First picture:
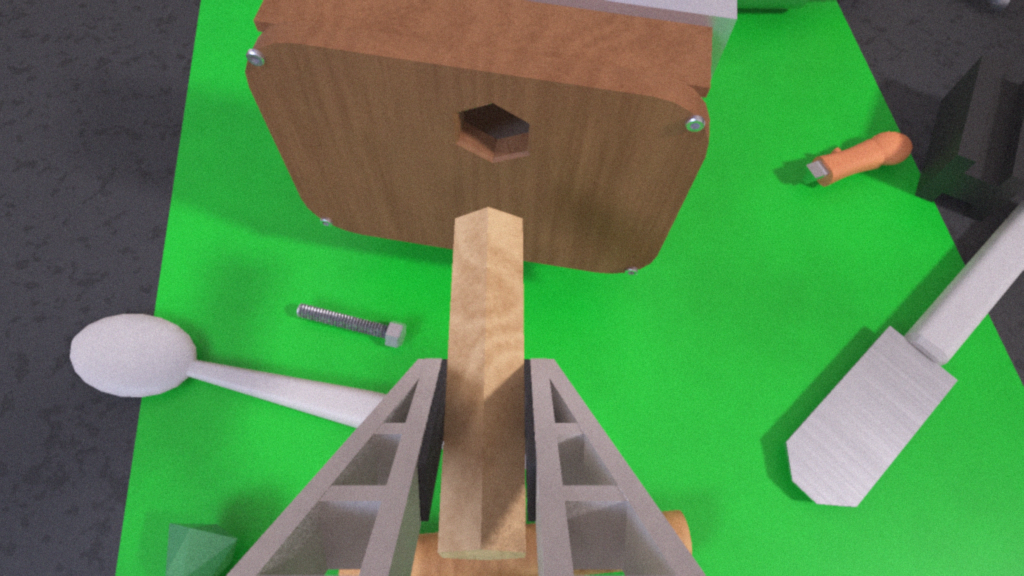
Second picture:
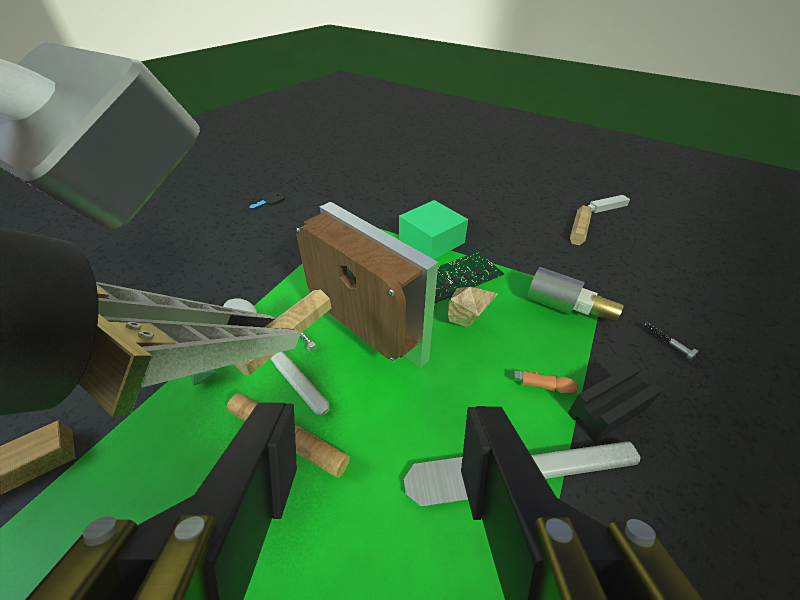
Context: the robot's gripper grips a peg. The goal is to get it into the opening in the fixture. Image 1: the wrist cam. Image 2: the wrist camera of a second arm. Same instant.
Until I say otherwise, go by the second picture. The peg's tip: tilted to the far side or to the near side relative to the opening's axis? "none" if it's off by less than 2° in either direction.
Far side
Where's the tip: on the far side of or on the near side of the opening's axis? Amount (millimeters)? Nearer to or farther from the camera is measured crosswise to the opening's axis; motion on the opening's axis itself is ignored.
Near side, 2 mm
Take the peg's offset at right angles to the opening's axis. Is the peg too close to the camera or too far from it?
Too close
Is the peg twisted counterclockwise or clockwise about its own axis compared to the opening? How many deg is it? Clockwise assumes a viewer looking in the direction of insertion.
Counterclockwise, 2°
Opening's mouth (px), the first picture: [492, 134]
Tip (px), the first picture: [489, 229]
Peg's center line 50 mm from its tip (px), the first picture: [484, 456]
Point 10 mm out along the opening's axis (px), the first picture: [485, 168]
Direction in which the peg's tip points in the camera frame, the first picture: [0.00, -0.88, 0.48]
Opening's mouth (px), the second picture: [347, 277]
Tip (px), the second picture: [322, 299]
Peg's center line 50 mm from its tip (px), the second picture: [263, 345]
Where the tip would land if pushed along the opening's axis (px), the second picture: [351, 281]
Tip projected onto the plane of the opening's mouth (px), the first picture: [508, 140]
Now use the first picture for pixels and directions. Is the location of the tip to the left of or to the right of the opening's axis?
Right
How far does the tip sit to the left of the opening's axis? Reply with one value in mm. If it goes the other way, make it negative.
-4
